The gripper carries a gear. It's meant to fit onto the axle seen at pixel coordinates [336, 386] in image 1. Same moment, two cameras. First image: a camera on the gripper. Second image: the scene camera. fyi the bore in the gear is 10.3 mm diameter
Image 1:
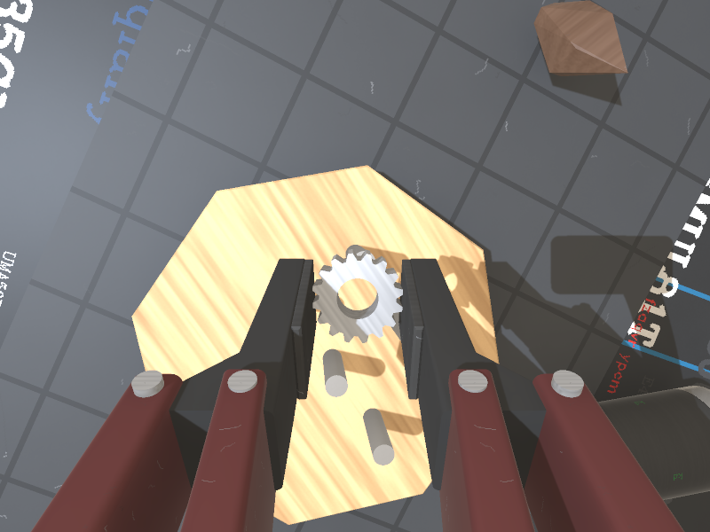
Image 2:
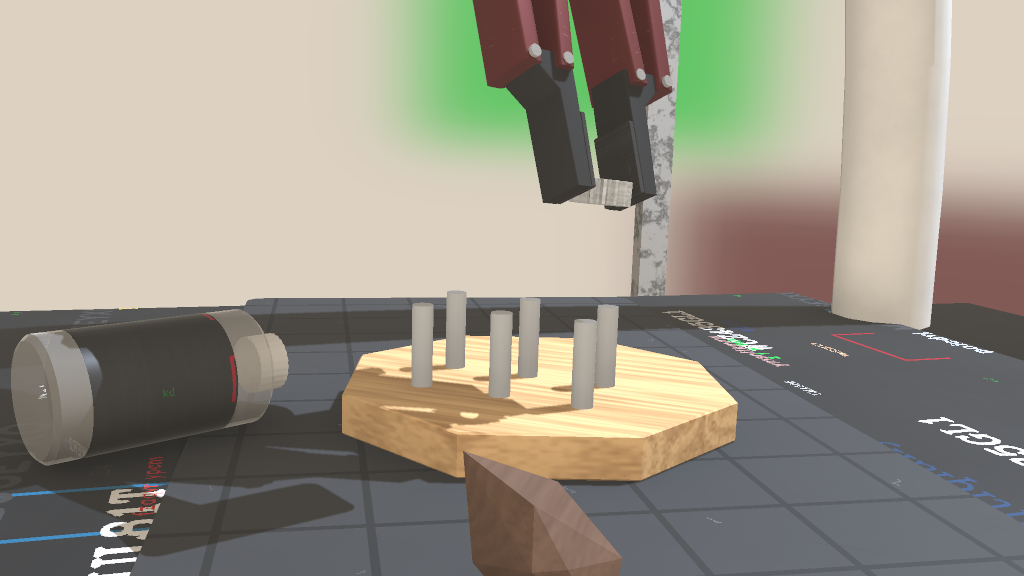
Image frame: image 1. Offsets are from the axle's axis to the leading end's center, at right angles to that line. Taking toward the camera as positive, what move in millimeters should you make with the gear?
-40.5 mm

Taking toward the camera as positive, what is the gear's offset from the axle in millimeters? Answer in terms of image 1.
40.5 mm

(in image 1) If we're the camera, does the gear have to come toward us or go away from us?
away from us

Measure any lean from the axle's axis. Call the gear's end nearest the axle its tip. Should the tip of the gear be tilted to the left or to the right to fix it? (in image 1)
The tip should be tilted to the left.

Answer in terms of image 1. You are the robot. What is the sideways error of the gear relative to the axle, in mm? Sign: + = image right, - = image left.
+13.6 mm

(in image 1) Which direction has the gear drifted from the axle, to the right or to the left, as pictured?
It has drifted to the right.

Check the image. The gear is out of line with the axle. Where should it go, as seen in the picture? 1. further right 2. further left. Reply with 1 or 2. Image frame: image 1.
2
